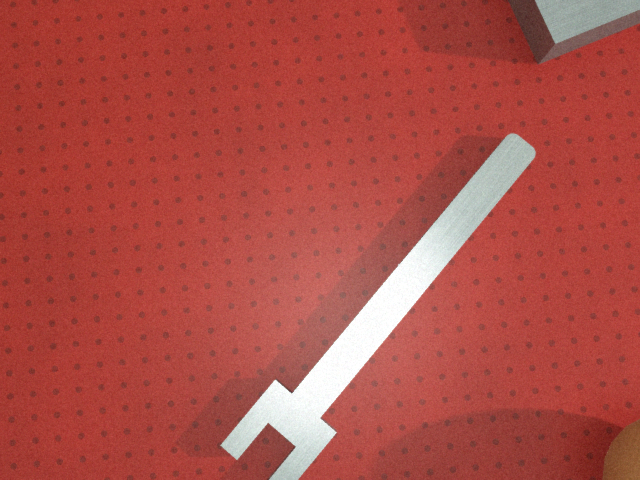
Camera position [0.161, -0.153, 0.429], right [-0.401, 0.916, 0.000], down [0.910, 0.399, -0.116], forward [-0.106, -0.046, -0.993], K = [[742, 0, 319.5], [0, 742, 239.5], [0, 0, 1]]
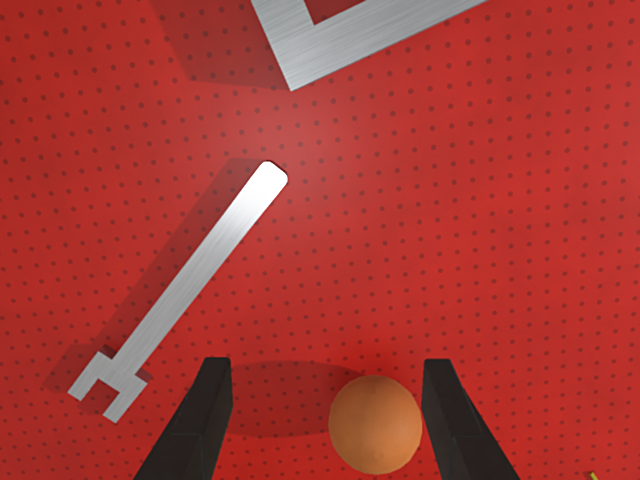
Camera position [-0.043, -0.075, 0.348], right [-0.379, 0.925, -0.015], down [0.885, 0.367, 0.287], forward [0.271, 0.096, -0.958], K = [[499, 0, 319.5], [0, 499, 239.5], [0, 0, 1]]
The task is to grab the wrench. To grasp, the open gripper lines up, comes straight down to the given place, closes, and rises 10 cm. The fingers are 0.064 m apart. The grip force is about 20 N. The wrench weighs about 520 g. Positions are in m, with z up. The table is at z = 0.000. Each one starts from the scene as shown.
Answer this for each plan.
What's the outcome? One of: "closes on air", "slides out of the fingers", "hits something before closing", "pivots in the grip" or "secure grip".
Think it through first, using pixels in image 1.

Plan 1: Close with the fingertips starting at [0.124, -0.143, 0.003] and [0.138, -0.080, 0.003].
Open fingertips: [360, 274] and [452, 340]
Their height above the table: 0.003 m
Way in: clear.
The fingers overlap it by 0.009 m from their tips.
Width at the pads: 0.021 m
Once gripped, the pads press on it about 5° from head-on.
Weight: about 520 g
Center of mass: [378, 317], 0.014 m horizontally from the middle of where it's gripped
The pads can hold that.
Answer: secure grip

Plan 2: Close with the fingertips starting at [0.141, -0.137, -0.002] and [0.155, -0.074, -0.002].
Open fingertips: [358, 306] and [448, 372]
Their height above the table: -0.002 m
Way in: a finger hits the table at [470, 366].
Answer: hits something before closing

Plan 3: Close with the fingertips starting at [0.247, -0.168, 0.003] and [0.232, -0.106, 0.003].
Open fingertips: [232, 457] and [344, 477]
Their height above the table: 0.003 m
Way in: a finger hits the wrench at [230, 441].
Answer: hits something before closing

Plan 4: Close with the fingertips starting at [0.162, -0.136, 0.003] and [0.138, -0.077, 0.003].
Open fingertips: [345, 339] and [457, 342]
Their height above the table: 0.003 m
Way in: a finger hits the wrench at [330, 347].
Answer: hits something before closing

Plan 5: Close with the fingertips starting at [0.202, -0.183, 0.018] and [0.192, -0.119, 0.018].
Open fingertips: [239, 372] and [352, 403]
Their height above the table: 0.018 m
Way in: clear.
Between the pads: nothing. They close 0.006 m short of it.
Answer: closes on air
